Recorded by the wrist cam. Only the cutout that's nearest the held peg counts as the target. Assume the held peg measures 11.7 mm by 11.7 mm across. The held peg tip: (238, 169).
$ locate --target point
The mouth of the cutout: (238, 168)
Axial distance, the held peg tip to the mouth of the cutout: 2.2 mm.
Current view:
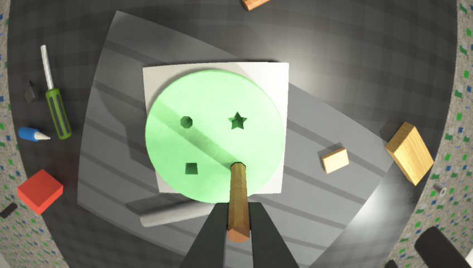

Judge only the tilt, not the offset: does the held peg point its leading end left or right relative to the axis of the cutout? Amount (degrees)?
0°

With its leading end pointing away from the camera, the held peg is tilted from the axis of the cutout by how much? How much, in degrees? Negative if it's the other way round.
0

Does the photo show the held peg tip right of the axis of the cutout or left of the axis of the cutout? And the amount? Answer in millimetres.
0.3 mm right
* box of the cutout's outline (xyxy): [230, 161, 245, 175]
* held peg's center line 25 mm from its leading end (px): (238, 185)
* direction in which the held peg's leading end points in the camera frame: [0.00, -0.32, 0.95]
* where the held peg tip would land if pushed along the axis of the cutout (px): (238, 168)
